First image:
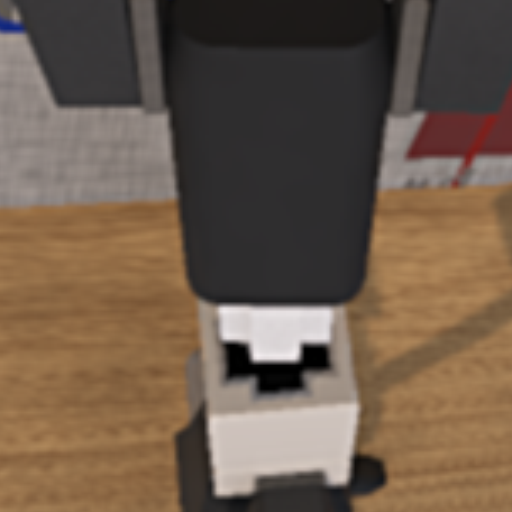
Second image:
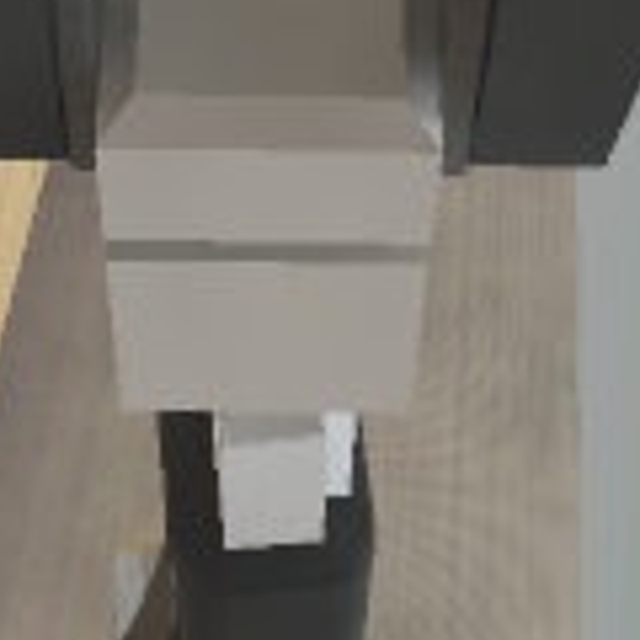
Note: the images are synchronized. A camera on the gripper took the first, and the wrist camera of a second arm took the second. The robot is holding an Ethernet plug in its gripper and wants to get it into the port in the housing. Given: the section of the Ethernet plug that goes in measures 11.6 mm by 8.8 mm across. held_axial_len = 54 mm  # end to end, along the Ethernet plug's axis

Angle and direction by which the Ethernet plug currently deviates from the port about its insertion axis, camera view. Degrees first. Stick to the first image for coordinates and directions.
6.5° clockwise

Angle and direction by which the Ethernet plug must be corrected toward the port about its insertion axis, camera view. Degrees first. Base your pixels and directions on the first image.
6.5° counterclockwise
